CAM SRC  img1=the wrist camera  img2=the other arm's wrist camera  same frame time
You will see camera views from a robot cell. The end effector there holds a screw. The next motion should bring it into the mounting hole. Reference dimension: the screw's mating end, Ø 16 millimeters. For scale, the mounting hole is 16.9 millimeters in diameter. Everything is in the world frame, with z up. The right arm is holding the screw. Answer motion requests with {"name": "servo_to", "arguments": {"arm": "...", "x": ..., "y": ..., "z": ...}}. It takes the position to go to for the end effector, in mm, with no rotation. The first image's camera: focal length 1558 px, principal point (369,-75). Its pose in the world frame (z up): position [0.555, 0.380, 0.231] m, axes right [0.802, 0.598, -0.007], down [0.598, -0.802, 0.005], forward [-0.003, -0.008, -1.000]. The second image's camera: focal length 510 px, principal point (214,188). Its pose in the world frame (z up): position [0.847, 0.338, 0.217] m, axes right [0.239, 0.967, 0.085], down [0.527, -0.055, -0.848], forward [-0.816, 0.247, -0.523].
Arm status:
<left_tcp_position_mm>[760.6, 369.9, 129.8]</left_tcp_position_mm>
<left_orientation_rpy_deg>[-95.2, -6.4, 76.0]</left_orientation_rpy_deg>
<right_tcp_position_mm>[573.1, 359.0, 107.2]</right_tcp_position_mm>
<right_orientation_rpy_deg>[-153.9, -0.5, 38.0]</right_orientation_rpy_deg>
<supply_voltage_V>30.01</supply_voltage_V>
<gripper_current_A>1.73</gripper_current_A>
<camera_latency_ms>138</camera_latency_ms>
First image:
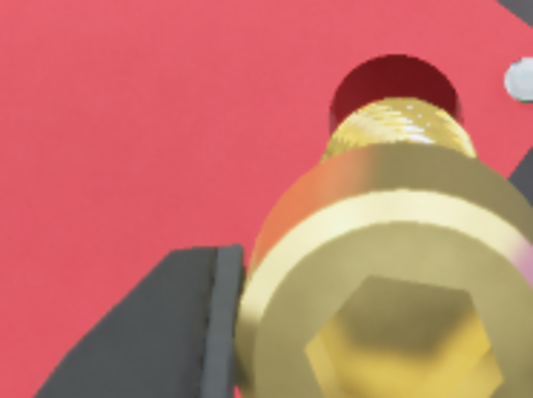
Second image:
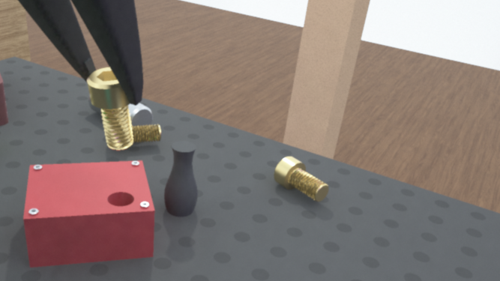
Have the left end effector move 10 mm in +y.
{"name": "servo_to", "arguments": {"arm": "left", "x": 760.6, "y": 379.9, "z": 129.8}}
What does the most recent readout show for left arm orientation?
[-95.2, -6.4, 76.0]
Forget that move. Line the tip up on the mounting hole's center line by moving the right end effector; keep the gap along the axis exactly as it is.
{"name": "servo_to", "arguments": {"arm": "right", "x": 573.2, "y": 358.8, "z": 107.2}}
